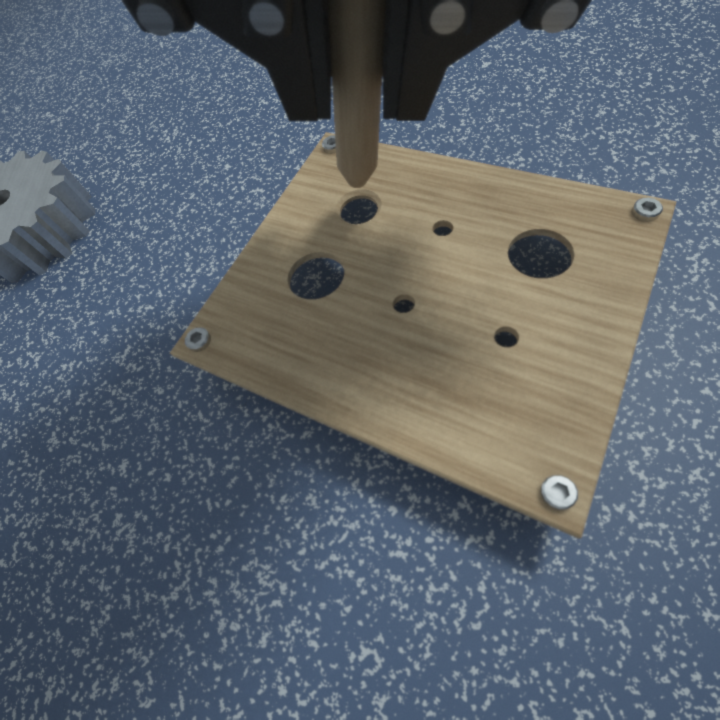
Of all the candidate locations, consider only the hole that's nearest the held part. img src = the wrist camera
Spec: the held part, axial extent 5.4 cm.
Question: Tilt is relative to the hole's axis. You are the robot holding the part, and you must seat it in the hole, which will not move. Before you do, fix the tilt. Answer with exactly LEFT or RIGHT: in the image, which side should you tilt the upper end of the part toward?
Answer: LEFT
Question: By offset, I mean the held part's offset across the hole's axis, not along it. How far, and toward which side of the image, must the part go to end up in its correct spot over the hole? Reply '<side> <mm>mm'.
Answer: left 1.0mm
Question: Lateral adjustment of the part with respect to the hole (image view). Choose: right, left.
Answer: Left
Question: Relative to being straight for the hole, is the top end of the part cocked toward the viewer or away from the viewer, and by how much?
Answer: Toward the viewer, 6°
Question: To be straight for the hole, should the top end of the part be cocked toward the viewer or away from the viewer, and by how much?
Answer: Away from the viewer, 6°
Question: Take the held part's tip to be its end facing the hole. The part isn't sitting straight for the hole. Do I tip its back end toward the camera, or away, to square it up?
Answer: Away
